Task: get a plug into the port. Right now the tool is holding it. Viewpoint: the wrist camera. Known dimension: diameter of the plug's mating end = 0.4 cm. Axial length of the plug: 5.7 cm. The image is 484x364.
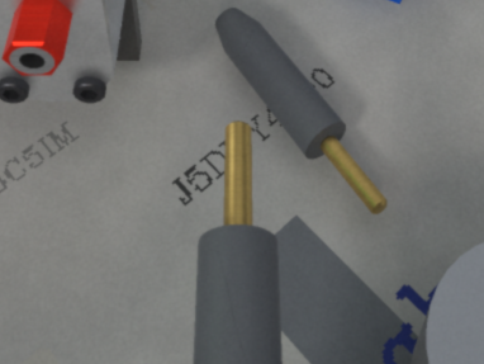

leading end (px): (238, 126)
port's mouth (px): (32, 60)
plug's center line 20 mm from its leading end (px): (238, 258)
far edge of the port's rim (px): (32, 68)
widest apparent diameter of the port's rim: 26 px
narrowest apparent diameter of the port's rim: 15 px
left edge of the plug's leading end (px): (229, 125)
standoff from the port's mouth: 15.5 mm
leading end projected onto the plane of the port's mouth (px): (238, 43)
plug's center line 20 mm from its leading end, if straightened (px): (238, 258)

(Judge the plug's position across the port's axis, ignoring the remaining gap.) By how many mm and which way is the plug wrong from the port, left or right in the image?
33.7 mm right

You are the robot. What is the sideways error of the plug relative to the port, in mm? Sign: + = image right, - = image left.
+33.7 mm

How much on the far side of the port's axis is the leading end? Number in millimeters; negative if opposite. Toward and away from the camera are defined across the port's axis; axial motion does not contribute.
-9.9

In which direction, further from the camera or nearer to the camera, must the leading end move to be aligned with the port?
further
